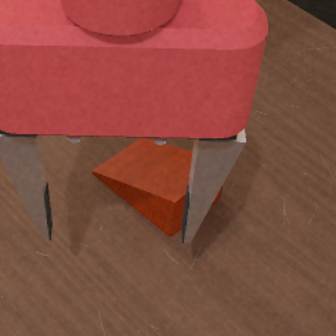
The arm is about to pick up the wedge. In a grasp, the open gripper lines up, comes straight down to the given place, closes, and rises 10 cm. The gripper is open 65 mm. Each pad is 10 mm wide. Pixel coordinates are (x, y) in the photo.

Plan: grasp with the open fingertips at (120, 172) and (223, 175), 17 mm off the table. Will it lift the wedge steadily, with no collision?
No.
